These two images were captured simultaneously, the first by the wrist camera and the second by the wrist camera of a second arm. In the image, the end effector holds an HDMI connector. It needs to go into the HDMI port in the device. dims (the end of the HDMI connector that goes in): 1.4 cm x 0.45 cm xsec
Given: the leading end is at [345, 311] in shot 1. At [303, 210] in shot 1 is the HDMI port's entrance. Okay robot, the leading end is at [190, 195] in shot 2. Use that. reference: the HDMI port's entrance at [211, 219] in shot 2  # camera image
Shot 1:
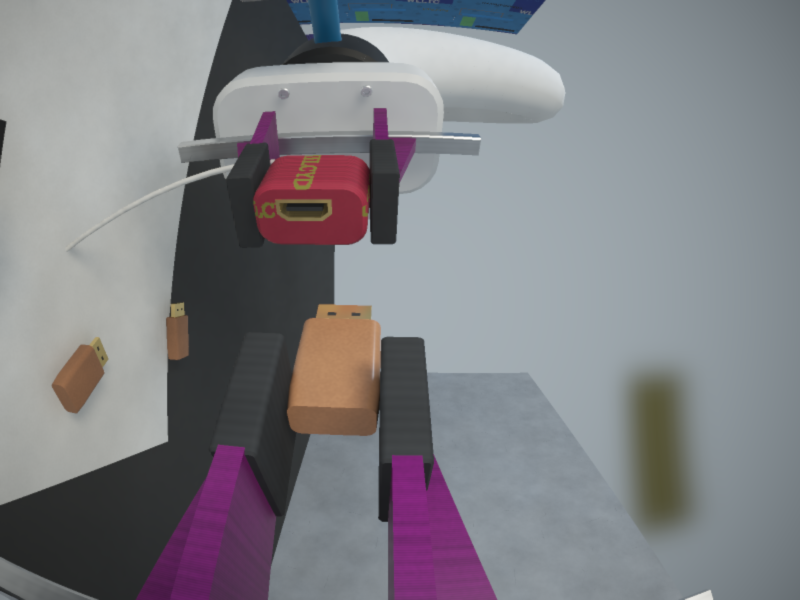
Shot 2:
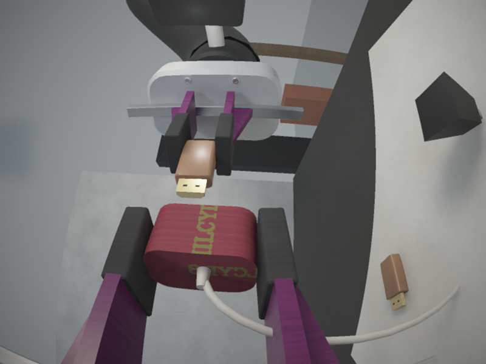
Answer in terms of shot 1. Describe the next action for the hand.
Swing the HDMI connector's back end 8 degrees away from the camera, pivoting on its leading end. Move the HDMI connector 17.2 mm left and 10.3 mm towards the camera. Then push it straight in.
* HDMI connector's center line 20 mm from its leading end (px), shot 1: [338, 362]
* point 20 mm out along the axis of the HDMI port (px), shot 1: [291, 249]
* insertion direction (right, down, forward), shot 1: [-0.02, -0.68, 0.73]
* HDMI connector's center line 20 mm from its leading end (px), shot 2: [196, 166]
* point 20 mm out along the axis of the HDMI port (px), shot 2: [217, 184]
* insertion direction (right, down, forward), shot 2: [-0.03, 0.62, -0.78]
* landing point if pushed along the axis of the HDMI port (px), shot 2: [178, 241]
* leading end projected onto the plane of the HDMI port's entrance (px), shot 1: [352, 248]
